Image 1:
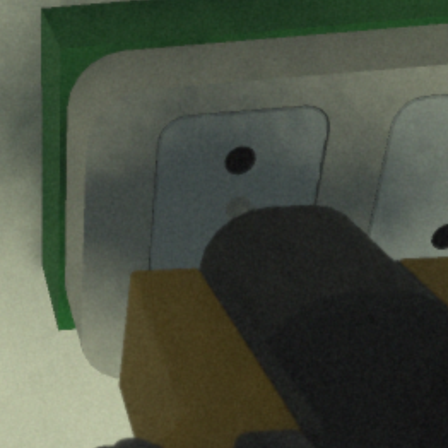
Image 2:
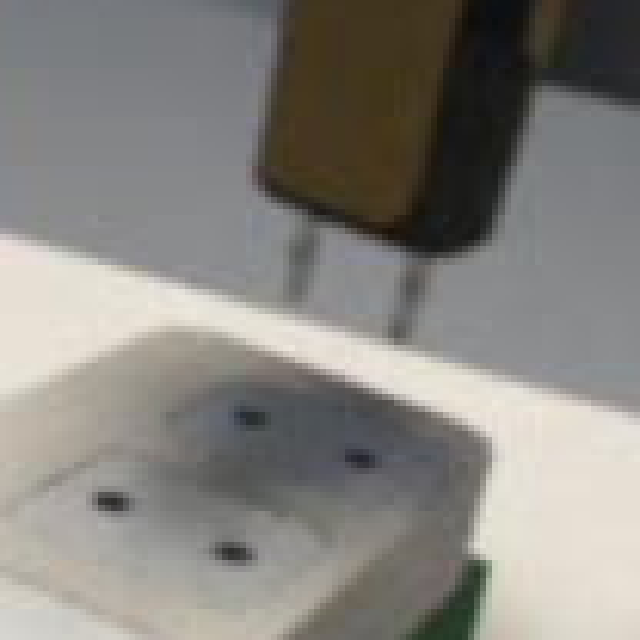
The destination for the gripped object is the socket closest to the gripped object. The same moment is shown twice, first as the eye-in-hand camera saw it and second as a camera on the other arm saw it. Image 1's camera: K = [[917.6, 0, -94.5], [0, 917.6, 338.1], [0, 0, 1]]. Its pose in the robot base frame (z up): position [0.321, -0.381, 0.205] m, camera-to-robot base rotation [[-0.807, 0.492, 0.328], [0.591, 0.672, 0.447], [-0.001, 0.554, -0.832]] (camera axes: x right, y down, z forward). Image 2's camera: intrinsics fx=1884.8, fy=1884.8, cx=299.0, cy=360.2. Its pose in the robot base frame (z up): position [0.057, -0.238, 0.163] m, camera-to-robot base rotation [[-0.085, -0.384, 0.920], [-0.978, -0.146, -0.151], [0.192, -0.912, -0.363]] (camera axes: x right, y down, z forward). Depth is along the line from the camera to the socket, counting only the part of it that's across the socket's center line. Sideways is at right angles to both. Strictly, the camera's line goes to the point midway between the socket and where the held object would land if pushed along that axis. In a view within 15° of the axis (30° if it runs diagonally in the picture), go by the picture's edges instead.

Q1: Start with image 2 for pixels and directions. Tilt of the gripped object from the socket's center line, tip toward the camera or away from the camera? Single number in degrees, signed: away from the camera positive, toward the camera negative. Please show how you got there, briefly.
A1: If it were straight, the gripped object would be seen about 70° from end-on
It's seen about 68° from end-on
Its back end leans 70 - 68 = 2° toward the camera, so its tip points away from the camera
=> 2
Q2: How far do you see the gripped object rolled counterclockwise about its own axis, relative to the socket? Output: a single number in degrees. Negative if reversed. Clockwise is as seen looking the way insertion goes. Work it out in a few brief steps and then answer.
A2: Across its tip, its midline runs from (281, 291) to (413, 345)
Matched to the socket, that would run from (279, 292) to (414, 344)
So it's rolled about 3° clockwise
=> -3
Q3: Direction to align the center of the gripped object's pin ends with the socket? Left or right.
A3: left
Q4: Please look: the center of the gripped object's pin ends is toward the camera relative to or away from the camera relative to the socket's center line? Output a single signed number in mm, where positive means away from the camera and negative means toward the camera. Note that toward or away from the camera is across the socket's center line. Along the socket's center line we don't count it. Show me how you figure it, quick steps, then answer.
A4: Image 2: tip at (346, 318), socket at (305, 439)
Image 1: tip at (229, 258), socket at (234, 208)
Let g be the gap along the axis, d the offset away from image 2's camera, and s the offset to the right in image 2
s ≈ 2.1 mm
In image 2 it looks 19.2 mm out along the axis: 0.92 g + 0.4 d = 19.2
In image 1 it looks -5.2 mm across the axis (right is positive): -0.97 d + 0.23 s = -5.2
Solving: g = 18.3 mm, d = 5.9 mm
=> 5.9
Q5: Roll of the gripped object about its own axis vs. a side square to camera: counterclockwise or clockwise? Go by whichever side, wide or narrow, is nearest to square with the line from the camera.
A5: clockwise
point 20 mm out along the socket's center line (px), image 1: (269, 259)
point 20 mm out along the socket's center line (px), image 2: (331, 318)
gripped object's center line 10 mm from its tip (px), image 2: (360, 257)
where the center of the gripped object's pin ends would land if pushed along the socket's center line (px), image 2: (322, 427)
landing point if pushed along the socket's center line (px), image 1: (200, 211)
